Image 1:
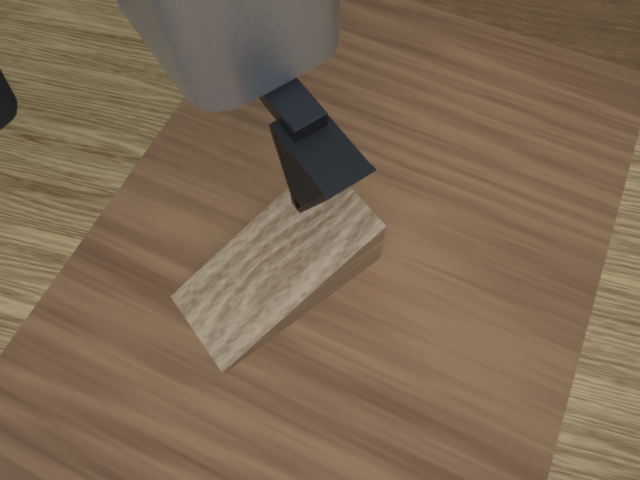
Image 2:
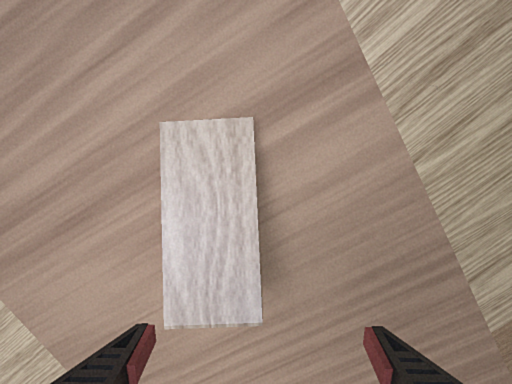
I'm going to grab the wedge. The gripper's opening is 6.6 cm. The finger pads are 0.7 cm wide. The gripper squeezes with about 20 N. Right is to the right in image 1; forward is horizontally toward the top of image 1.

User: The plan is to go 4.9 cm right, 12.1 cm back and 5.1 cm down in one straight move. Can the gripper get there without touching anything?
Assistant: Yes.
